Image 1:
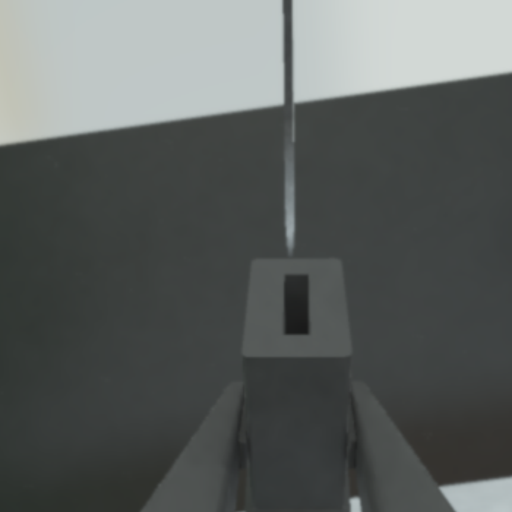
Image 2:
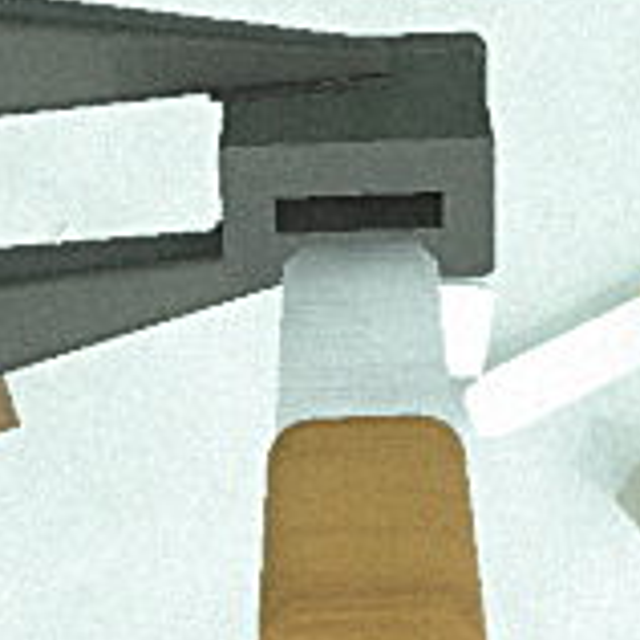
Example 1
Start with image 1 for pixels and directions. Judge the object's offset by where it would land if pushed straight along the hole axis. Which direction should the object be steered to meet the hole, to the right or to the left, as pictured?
It should be steered to the right.
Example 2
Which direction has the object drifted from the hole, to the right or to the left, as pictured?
It has drifted to the left.
